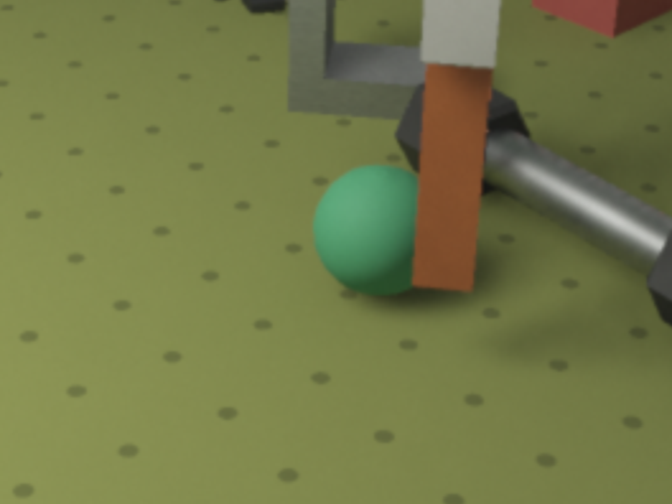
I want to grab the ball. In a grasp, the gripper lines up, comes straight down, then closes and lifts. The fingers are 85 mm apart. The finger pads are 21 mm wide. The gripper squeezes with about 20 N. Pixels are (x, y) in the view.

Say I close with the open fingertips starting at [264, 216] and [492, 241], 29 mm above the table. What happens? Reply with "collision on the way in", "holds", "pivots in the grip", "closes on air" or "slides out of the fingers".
holds
